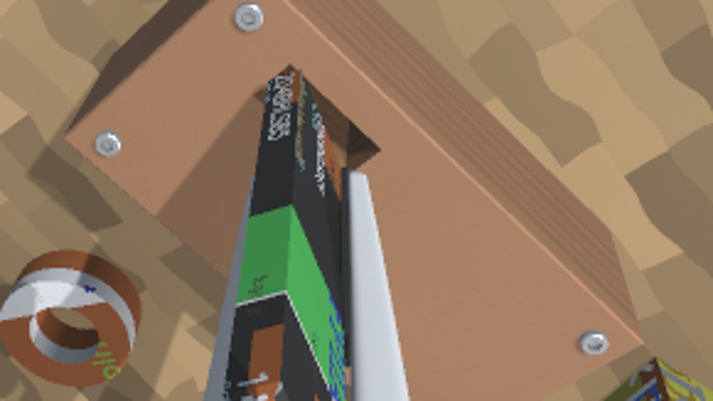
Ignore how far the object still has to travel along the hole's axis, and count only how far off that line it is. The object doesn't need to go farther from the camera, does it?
Yes, it does.
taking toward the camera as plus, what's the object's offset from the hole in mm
+1 mm
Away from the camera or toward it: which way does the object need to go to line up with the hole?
away
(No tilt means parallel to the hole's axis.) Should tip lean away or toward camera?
toward
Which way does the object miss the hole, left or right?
left
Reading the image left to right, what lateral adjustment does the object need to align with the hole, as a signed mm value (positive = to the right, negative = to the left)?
+2 mm
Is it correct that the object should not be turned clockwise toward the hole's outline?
Yes
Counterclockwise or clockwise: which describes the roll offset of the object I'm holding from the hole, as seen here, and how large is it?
Clockwise, 24°.
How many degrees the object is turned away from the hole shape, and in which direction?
24° clockwise
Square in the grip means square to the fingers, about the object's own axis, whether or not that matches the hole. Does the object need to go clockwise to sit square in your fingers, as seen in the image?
Yes
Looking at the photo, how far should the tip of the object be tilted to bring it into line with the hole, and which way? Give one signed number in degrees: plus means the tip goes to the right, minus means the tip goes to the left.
3°
